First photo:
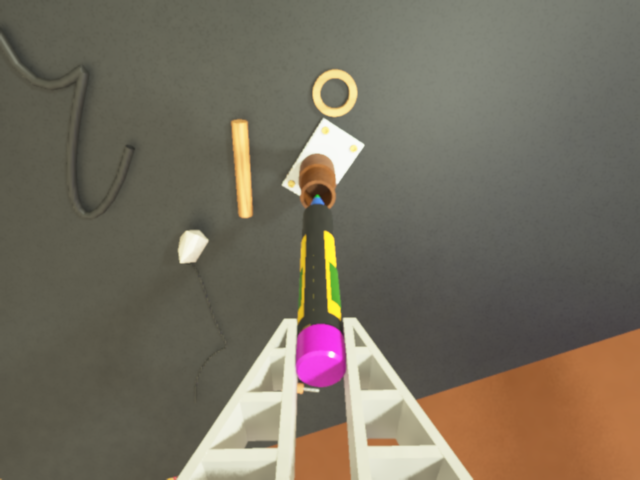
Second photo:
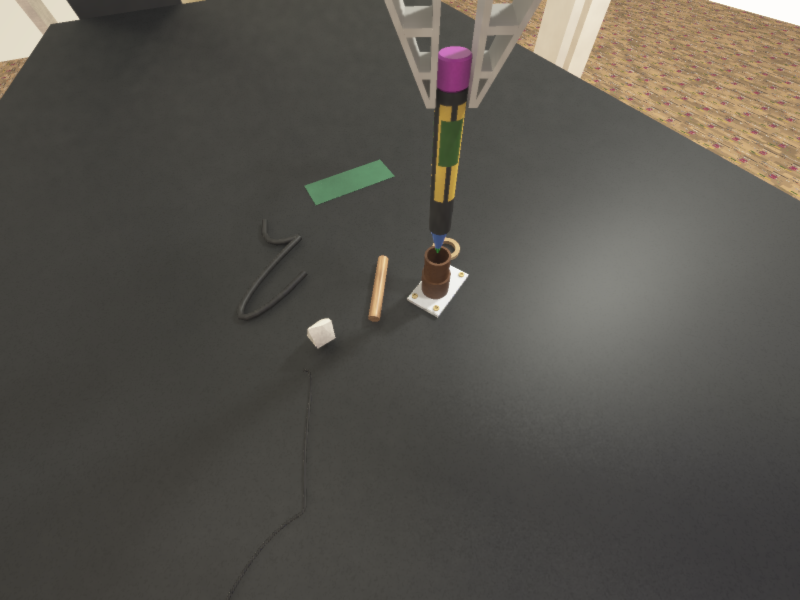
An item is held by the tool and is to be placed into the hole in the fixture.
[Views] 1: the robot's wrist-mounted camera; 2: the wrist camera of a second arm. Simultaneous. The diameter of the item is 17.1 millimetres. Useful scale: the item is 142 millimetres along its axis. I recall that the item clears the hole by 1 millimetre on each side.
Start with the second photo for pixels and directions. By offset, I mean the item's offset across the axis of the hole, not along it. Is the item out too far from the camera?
Yes

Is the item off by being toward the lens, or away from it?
Away from the lens, 1 mm.
